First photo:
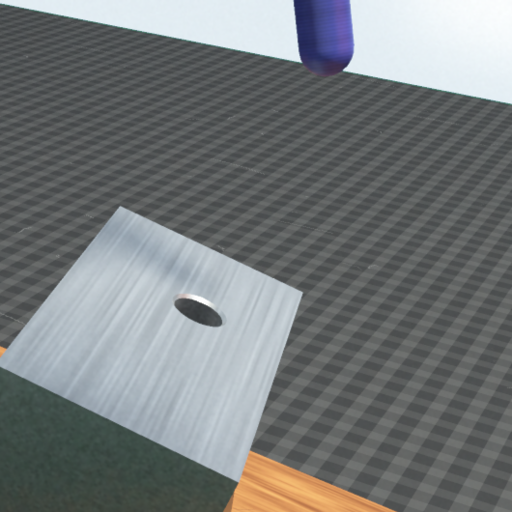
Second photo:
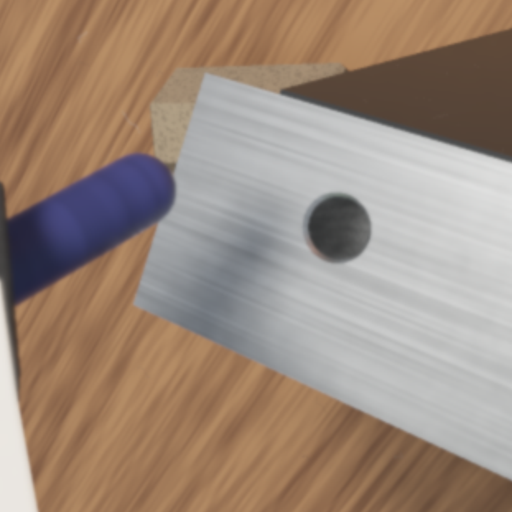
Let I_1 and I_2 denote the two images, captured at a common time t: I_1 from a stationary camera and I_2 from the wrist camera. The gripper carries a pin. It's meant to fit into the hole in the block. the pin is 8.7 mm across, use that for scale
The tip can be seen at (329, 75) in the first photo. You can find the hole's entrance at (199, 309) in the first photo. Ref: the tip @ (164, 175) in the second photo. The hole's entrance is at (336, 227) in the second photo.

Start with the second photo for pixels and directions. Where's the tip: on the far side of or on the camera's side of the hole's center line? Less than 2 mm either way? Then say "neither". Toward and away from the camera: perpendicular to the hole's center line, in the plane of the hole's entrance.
Far side
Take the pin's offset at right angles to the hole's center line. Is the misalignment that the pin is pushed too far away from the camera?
Yes
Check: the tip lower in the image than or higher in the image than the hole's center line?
Higher
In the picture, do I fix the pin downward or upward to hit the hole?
Fix it downward in the picture.
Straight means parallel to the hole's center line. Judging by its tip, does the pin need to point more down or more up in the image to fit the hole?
down
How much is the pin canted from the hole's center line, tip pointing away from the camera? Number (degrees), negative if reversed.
-15
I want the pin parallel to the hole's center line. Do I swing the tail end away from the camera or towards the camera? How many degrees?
15° towards
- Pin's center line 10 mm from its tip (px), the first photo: (322, 11)
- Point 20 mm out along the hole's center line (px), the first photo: (246, 211)
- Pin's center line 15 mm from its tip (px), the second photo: (73, 227)
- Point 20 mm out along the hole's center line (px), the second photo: (275, 218)
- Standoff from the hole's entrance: 45.3 mm
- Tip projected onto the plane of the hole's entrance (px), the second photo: (319, 203)
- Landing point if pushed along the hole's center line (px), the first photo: (216, 308)
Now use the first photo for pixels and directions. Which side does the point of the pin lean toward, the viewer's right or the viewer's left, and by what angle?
The viewer's right, 32°
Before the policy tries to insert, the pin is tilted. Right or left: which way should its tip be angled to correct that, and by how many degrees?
Left, 32 degrees
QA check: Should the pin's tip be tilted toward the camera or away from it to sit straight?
The tip should be tilted 9° away from the camera.
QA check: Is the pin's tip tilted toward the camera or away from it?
The tip is tilted 9° toward the camera.
